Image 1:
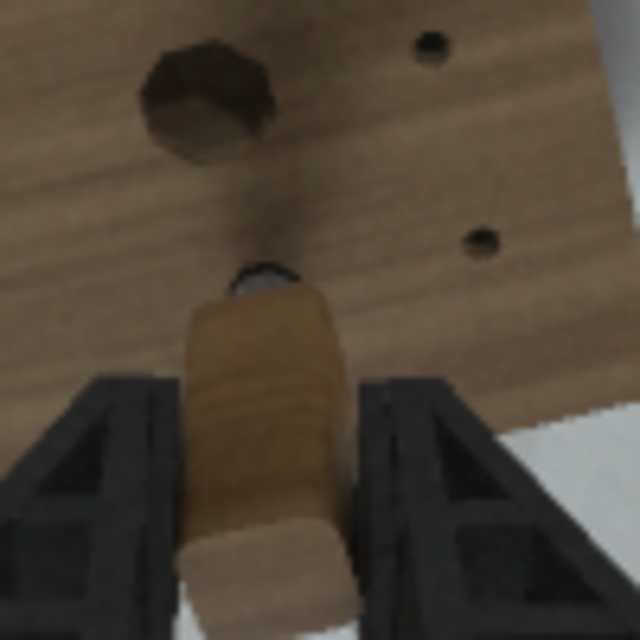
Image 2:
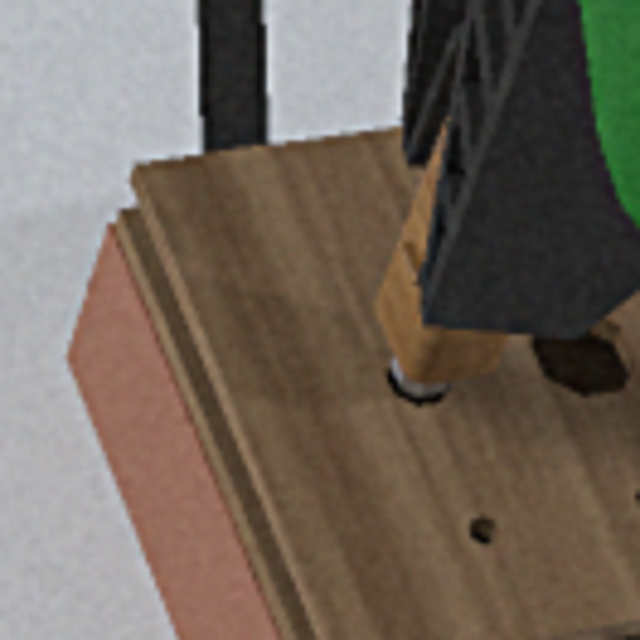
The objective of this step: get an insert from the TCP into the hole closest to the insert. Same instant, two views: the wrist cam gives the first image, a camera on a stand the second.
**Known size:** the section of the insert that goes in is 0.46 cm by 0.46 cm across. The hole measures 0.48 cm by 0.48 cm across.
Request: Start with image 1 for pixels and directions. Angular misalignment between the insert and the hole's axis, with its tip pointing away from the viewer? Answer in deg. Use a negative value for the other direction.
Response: 0
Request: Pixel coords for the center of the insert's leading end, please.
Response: (266, 296)
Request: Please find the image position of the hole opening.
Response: (266, 294)
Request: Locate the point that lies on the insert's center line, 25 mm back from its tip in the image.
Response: (268, 534)
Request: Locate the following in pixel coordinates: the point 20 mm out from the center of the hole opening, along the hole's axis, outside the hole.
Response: (268, 476)
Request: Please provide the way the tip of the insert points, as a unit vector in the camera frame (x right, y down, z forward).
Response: [0.00, -0.34, 0.94]
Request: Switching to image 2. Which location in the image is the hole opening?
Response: (418, 379)
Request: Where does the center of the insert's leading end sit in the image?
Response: (418, 378)
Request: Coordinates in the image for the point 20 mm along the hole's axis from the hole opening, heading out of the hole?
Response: (483, 222)
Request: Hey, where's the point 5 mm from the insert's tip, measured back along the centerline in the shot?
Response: (433, 340)
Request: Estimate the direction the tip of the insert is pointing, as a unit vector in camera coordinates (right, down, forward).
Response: [-0.28, 0.55, 0.79]
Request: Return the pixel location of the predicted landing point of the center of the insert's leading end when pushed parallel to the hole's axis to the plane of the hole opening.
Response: (417, 379)
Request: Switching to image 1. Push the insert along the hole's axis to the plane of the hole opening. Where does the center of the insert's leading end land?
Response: (266, 295)
